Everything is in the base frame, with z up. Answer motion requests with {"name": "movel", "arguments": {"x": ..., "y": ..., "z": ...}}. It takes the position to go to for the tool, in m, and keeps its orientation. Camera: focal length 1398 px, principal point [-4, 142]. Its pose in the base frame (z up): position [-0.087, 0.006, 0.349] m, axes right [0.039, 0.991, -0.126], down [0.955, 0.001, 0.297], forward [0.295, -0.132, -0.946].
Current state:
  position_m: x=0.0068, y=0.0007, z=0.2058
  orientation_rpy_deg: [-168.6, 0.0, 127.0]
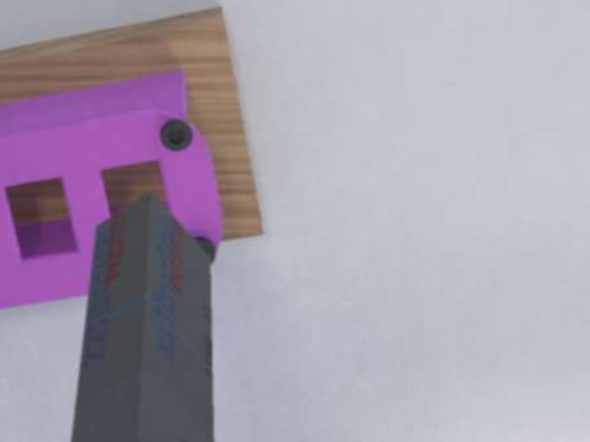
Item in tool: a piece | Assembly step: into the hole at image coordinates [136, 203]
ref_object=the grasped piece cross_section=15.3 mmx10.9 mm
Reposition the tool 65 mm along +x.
{"name": "movel", "arguments": {"x": 0.0718, "y": 0.0007, "z": 0.2058}}
